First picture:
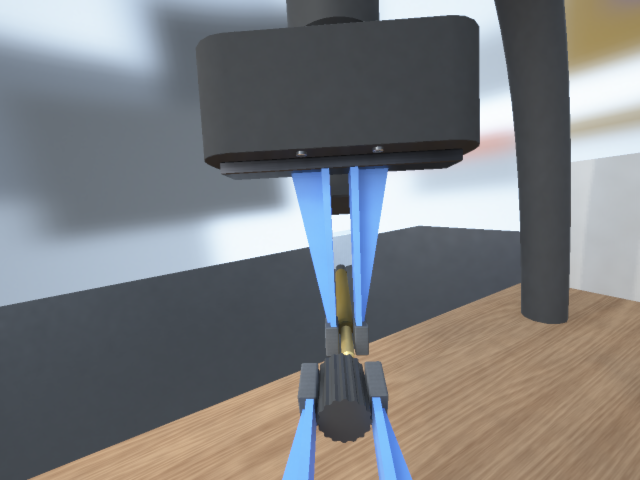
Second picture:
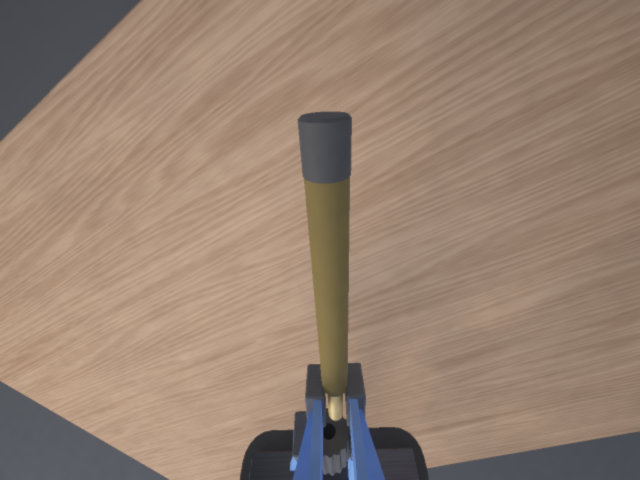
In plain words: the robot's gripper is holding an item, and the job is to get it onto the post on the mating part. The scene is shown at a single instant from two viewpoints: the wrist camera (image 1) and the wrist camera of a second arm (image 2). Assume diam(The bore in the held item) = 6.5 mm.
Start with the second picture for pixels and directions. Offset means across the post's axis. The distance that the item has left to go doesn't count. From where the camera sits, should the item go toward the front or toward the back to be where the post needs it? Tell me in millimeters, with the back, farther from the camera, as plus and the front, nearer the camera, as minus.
+2.2 mm
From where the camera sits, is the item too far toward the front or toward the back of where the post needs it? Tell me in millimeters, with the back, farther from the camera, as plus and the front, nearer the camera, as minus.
-2.2 mm
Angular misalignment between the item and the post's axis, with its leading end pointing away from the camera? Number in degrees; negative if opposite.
-0.6
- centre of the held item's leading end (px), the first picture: (341, 371)
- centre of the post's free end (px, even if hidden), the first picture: (348, 358)
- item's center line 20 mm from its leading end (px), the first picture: (344, 414)
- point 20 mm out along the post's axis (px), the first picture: (351, 393)
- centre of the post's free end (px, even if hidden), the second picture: (335, 413)
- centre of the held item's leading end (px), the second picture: (328, 431)
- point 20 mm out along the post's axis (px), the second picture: (336, 433)
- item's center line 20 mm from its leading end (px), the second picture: (330, 448)
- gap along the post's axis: 10.8 mm
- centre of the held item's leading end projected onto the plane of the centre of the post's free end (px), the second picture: (327, 420)
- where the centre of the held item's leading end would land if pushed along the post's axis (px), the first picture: (340, 354)
